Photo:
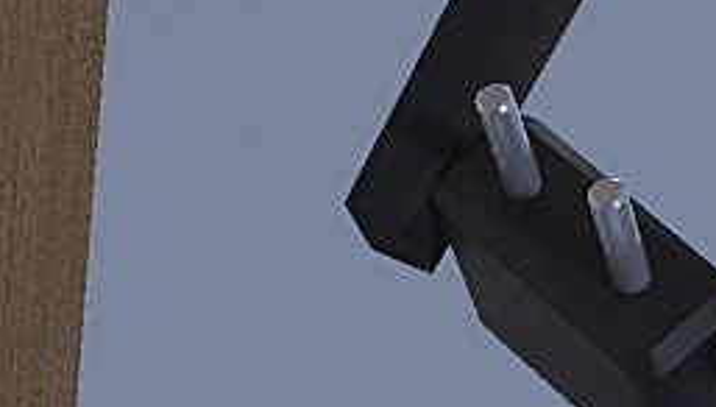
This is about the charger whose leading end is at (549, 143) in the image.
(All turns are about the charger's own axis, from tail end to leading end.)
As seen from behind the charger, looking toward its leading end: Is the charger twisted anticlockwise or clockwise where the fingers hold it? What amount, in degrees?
Anticlockwise, 18.2°
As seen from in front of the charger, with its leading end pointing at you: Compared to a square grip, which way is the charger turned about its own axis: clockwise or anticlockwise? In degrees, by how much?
Clockwise, 18.2°
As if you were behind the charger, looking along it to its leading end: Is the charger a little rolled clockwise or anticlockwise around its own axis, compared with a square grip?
Anticlockwise
